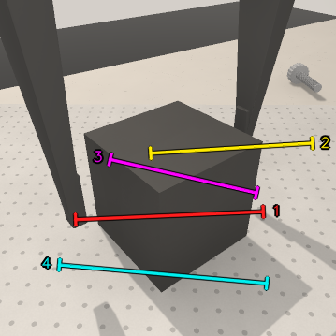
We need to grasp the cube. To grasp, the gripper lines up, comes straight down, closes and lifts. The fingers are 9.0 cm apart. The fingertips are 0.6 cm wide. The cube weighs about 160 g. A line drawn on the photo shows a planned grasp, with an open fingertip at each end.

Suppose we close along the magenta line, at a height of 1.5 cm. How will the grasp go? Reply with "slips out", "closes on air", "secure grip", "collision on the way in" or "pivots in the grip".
slips out
